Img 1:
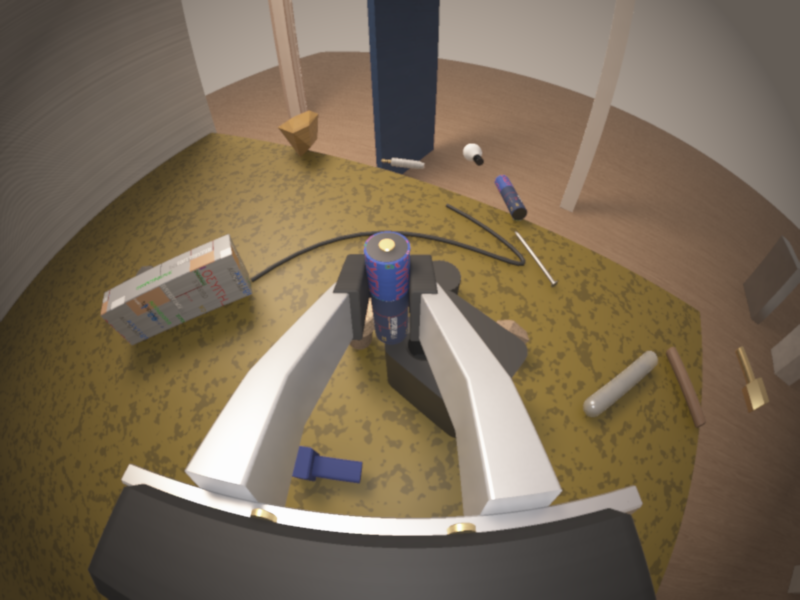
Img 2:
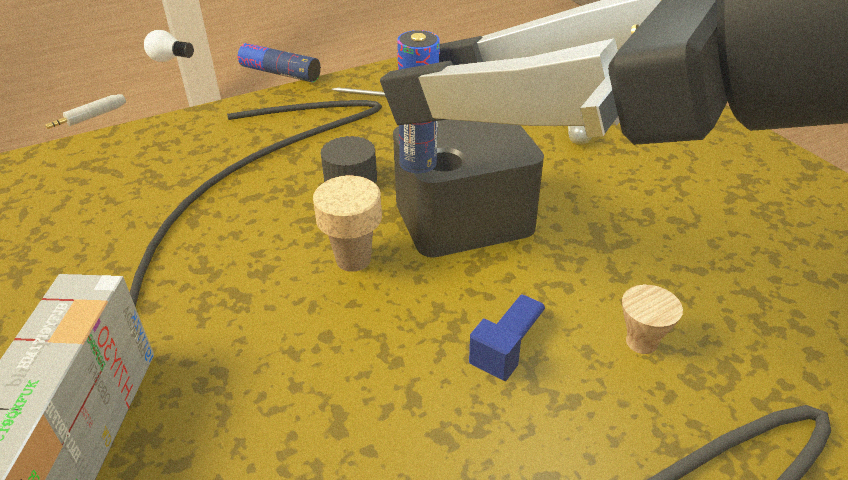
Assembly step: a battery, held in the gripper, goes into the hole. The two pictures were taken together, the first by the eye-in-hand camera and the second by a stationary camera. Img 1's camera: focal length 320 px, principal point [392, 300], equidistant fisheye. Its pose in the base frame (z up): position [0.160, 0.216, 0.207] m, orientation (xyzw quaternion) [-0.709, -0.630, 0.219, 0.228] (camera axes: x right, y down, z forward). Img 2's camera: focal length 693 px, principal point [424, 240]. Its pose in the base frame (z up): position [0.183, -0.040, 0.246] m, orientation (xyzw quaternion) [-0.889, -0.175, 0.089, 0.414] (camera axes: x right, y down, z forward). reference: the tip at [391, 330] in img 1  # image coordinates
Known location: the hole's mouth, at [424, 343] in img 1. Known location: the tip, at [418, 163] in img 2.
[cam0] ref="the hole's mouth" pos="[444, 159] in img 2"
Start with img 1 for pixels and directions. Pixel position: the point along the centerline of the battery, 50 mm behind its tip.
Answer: [388, 271]
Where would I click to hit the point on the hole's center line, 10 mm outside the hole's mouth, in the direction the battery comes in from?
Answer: [425, 334]
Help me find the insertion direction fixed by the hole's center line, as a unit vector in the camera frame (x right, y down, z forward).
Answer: [0.02, 0.60, 0.80]
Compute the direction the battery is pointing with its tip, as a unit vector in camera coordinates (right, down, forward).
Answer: [0.03, 0.58, 0.82]
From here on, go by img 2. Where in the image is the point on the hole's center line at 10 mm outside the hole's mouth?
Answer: [444, 142]
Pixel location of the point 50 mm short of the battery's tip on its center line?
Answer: [418, 70]
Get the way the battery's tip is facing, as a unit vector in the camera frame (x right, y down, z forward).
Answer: [-0.01, 0.76, 0.65]
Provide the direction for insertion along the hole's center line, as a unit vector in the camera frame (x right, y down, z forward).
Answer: [0.01, 0.77, 0.64]
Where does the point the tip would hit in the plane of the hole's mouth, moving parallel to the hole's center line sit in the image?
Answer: [418, 174]
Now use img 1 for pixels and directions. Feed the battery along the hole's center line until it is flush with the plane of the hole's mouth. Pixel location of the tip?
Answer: [391, 336]
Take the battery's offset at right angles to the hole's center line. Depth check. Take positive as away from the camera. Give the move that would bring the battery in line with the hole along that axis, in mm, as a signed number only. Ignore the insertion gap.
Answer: -3.8
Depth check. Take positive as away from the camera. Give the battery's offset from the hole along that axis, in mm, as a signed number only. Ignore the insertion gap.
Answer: +3.8
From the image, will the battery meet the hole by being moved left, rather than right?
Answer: No
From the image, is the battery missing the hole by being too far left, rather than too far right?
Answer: Yes
